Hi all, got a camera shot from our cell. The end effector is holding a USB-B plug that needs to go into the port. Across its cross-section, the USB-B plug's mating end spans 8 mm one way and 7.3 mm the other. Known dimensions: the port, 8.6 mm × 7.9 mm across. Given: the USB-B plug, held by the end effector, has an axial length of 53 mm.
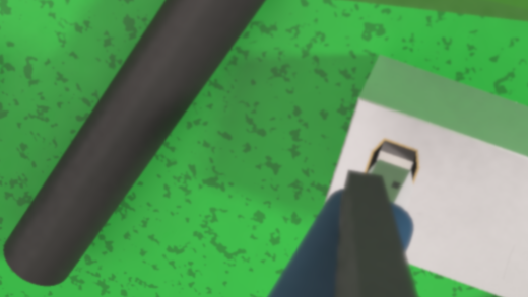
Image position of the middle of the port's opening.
(394, 163)
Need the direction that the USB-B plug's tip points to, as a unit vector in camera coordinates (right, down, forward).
[0.28, -0.45, 0.85]
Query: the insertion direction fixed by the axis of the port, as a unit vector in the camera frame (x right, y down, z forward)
[0.18, -0.41, 0.90]
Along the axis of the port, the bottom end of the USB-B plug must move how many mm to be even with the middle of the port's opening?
16.1 mm
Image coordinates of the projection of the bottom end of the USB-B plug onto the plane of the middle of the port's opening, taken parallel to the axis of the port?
(405, 140)
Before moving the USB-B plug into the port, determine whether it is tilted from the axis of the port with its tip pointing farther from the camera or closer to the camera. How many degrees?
closer, 5°
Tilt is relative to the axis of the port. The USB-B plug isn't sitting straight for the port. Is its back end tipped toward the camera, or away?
Away
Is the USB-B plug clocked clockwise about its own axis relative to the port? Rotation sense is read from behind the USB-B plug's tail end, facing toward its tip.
no
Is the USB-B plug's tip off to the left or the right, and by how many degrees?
The right, 5°
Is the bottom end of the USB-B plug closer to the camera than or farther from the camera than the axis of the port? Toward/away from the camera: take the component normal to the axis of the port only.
closer
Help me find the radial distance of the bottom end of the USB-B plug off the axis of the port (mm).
5.3 mm
